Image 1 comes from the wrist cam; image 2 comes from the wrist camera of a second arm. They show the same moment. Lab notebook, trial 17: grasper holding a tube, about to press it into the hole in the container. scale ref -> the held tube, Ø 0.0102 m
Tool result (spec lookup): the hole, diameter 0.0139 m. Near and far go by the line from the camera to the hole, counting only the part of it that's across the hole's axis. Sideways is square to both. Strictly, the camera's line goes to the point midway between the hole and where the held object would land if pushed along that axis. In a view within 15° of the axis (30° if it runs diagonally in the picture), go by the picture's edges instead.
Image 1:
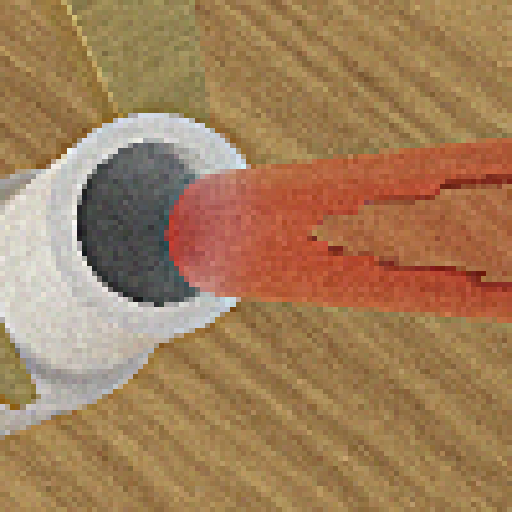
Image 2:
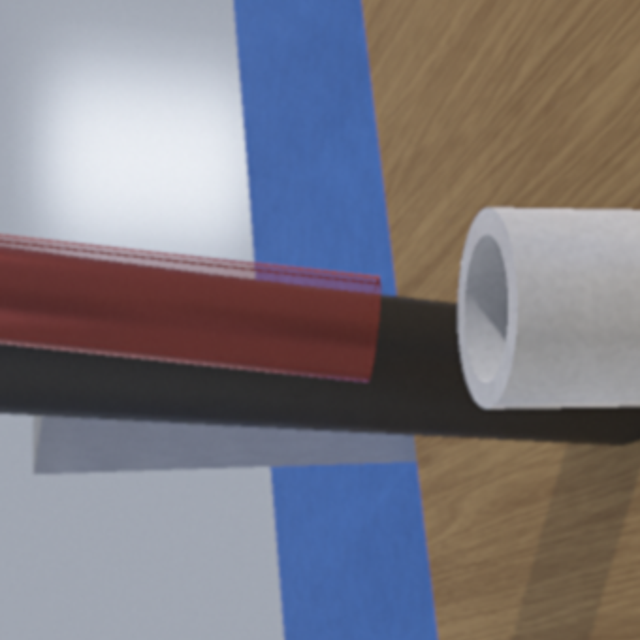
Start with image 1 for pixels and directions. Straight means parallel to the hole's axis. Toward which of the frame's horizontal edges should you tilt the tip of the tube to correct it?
Toward the bottom edge
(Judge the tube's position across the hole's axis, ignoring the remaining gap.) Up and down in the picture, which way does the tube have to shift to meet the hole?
Up
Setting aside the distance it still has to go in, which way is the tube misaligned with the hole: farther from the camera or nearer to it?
Farther
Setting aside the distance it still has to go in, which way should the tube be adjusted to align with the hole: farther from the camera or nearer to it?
Nearer
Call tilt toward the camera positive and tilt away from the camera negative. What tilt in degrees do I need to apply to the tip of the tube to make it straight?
+7°
